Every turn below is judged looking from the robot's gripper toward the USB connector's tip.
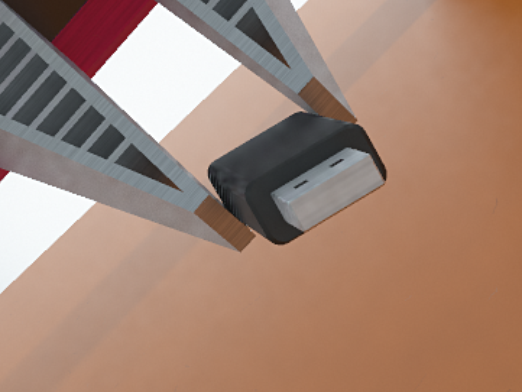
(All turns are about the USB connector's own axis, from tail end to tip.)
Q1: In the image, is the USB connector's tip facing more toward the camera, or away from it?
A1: toward
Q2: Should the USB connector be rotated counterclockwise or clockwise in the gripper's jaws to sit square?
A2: clockwise
